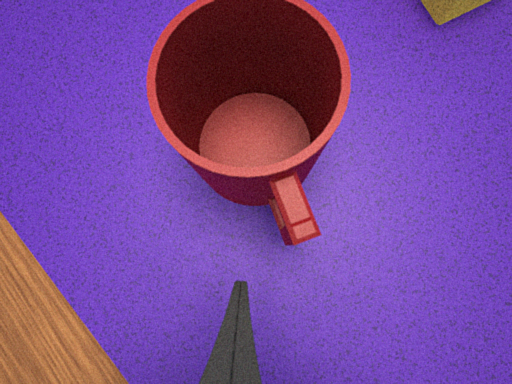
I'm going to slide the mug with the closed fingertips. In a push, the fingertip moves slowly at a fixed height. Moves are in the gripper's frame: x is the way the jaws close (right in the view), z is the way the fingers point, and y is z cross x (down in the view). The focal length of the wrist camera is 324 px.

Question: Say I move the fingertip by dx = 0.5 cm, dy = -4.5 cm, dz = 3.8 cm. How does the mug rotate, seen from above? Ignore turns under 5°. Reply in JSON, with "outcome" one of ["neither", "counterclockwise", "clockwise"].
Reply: {"outcome": "neither"}

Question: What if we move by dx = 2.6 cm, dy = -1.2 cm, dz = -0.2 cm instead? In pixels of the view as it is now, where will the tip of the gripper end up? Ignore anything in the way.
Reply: (304, 269)

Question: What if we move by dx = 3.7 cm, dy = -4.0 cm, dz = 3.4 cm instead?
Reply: (323, 168)

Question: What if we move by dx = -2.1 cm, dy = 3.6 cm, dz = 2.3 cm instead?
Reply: (208, 298)

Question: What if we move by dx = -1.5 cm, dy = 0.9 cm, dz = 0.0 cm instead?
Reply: (207, 297)

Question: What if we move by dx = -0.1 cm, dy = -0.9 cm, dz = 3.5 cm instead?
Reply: (243, 219)

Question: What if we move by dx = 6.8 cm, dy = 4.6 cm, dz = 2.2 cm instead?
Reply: (367, 317)
